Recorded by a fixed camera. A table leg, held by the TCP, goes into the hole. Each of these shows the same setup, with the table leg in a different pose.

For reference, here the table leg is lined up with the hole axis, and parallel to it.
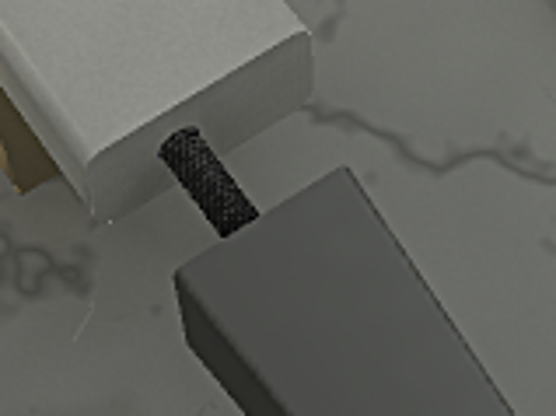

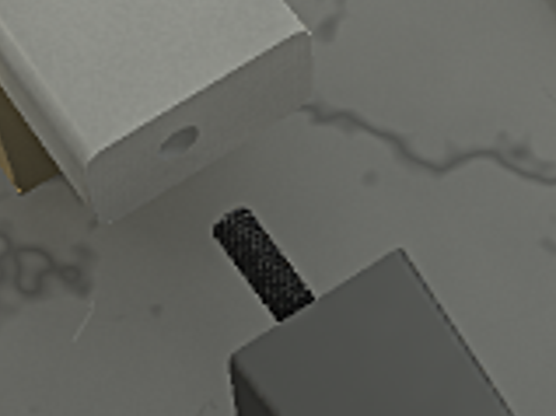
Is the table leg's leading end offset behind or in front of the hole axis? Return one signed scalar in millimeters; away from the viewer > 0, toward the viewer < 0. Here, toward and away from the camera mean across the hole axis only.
3.0
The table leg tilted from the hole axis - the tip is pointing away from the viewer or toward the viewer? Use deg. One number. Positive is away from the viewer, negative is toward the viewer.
0
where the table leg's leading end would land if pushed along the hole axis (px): [180, 154]

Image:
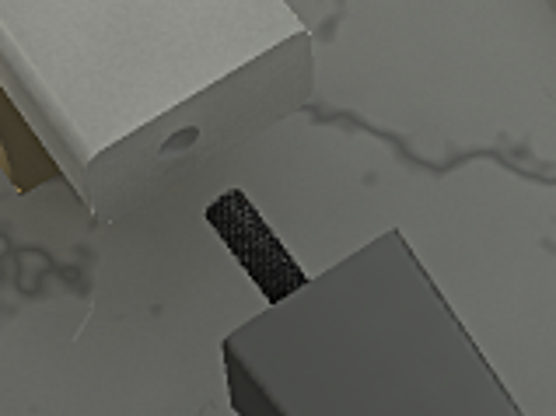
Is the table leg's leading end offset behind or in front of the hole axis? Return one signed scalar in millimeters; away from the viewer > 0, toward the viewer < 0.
0.2
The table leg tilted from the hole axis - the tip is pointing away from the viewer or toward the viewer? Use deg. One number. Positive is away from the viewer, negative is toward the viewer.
0
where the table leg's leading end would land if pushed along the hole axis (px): [178, 144]

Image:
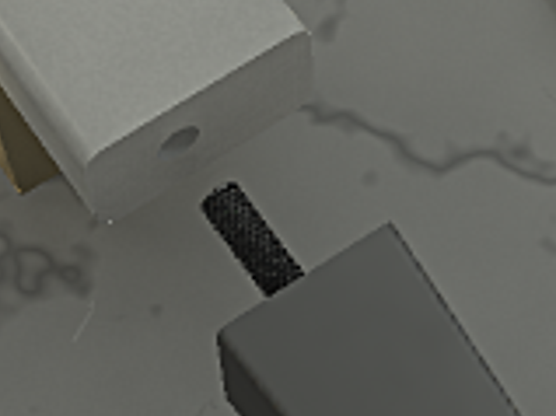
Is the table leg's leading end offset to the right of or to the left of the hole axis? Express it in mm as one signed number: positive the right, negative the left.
0.1
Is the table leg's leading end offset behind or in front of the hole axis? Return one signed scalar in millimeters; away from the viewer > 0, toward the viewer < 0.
-0.1
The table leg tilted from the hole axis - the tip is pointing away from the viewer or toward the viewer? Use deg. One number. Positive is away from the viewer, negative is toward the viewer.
0
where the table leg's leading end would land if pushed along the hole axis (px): [178, 142]

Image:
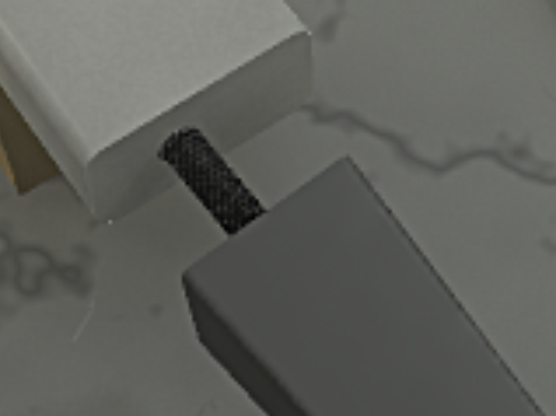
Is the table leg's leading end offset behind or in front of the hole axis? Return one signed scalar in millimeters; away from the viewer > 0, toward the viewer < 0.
-1.3
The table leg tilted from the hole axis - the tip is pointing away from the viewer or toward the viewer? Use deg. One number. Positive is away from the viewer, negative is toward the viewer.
-1
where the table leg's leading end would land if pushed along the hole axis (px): [177, 139]

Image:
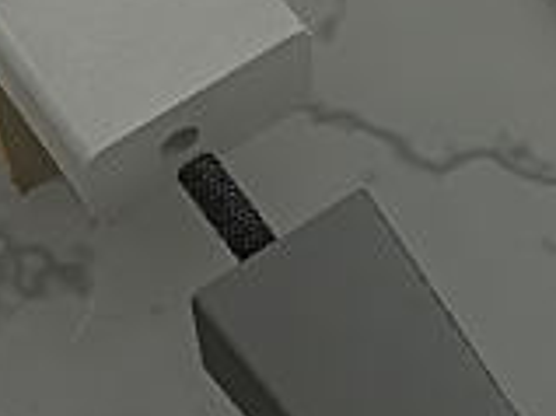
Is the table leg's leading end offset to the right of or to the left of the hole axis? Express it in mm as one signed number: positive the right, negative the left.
0.0
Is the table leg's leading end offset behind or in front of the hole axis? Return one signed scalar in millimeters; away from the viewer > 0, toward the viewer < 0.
0.1
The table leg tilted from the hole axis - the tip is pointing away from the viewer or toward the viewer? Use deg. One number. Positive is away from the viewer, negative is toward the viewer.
0
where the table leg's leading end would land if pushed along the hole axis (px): [178, 143]

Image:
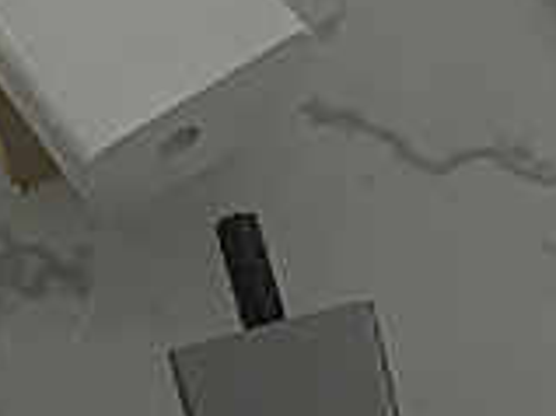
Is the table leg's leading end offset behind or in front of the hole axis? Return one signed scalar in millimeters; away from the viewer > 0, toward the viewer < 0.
4.2
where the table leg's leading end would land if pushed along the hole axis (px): [186, 154]

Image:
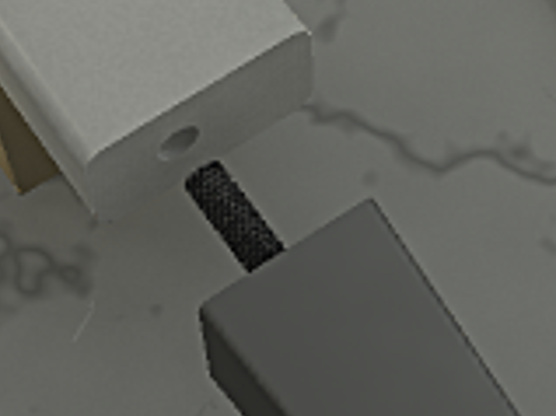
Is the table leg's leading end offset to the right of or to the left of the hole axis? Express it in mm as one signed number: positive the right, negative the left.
0.0
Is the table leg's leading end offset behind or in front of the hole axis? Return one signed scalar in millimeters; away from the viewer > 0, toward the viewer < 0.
0.0
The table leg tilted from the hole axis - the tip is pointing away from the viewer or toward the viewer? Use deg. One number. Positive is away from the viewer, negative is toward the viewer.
0
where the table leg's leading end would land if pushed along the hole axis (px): [178, 143]
